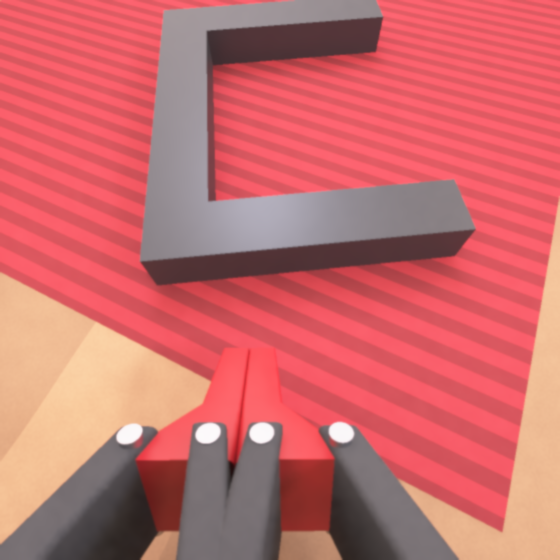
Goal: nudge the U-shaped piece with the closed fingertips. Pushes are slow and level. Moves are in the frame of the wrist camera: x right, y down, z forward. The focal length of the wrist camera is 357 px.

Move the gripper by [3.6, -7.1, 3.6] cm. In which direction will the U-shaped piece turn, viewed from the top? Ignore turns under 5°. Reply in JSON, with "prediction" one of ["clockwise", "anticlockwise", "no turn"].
{"prediction": "anticlockwise"}

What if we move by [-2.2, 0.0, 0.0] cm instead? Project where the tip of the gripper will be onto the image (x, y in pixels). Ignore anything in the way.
[174, 381]

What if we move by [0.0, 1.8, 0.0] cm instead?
[251, 442]
